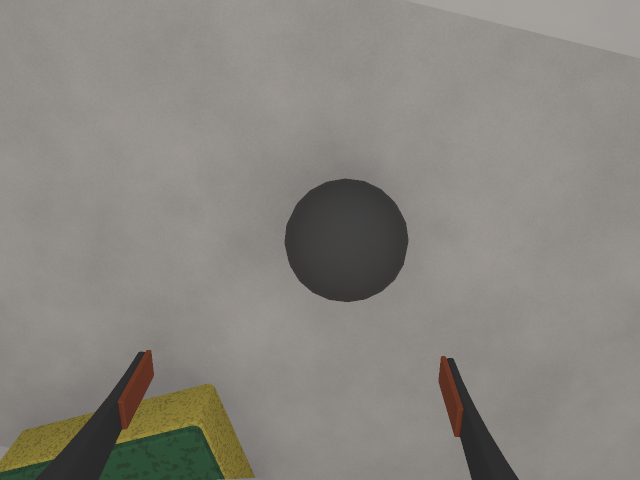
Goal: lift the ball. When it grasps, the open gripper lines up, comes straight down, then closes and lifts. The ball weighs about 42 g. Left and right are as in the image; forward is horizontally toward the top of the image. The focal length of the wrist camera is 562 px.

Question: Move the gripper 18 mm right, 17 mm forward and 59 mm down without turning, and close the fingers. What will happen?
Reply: It's held firmly, and lifts cleanly.

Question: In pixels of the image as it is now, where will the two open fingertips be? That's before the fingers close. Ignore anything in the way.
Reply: (233, 247) and (460, 251)

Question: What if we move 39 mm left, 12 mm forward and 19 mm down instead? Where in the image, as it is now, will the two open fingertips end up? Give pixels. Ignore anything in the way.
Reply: (55, 301) and (321, 306)

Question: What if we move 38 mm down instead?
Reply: (182, 306) and (421, 311)

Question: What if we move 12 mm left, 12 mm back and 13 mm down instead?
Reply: (133, 371) and (395, 376)

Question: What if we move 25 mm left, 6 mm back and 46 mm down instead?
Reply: (127, 310) and (356, 315)

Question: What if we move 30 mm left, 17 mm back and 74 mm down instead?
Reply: (139, 301) and (342, 305)

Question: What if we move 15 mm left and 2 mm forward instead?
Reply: (107, 358) and (393, 364)

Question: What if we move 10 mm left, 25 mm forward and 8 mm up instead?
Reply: (104, 307) and (418, 313)
